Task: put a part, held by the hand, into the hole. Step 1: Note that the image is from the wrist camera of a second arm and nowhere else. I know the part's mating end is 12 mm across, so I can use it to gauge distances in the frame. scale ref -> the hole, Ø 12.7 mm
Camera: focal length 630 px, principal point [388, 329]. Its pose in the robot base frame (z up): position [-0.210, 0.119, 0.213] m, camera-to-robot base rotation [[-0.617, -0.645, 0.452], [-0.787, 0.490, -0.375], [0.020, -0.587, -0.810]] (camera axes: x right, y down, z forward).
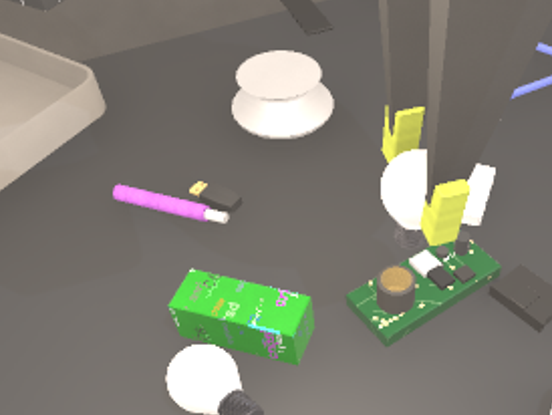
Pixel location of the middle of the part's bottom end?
[409, 237]
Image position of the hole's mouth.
[396, 279]
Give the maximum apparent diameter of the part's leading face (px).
30
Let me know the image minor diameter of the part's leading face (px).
24
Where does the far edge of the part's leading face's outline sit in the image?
[410, 225]
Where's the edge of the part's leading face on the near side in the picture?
[408, 249]
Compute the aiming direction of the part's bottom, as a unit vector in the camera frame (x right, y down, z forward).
[-0.08, 0.49, 0.87]
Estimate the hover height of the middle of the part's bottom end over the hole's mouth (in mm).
20.0
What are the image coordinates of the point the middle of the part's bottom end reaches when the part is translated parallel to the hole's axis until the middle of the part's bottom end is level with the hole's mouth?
[407, 272]
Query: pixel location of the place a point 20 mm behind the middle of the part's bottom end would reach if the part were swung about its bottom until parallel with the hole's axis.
[411, 197]
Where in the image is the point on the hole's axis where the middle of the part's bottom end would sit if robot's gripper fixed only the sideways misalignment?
[398, 244]
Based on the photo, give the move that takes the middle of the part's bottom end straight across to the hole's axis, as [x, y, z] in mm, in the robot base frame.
[-0.2, 5.7, 0.0]
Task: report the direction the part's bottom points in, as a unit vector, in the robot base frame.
[0.12, -0.02, -0.99]
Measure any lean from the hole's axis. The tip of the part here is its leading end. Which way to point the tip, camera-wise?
Toward the camera.
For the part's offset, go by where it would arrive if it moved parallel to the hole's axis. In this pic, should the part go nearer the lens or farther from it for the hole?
Nearer
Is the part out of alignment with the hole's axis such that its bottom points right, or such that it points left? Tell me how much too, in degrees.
4° left
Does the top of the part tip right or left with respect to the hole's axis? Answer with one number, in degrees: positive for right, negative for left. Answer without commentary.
4
